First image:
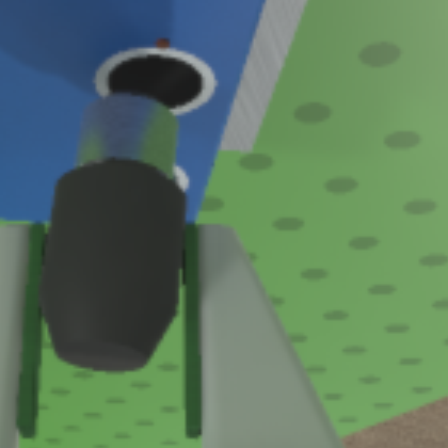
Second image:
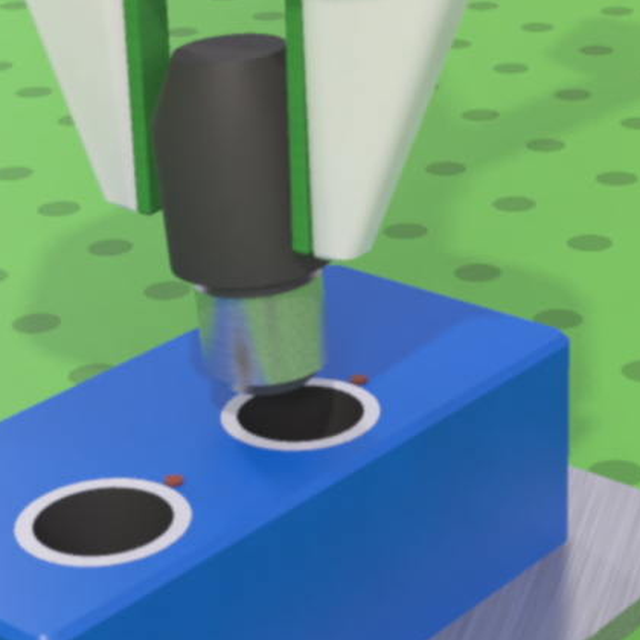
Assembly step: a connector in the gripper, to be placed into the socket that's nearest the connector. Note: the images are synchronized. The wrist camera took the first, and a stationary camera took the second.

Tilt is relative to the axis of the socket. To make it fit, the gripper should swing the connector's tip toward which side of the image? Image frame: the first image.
Left
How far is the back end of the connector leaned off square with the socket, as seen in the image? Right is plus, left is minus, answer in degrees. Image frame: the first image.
-4°
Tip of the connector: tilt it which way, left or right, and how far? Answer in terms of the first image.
4° to the left
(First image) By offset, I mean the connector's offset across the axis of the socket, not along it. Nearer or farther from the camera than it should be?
farther
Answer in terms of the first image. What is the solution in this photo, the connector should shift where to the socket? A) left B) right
B
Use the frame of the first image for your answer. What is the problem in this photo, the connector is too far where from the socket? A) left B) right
A
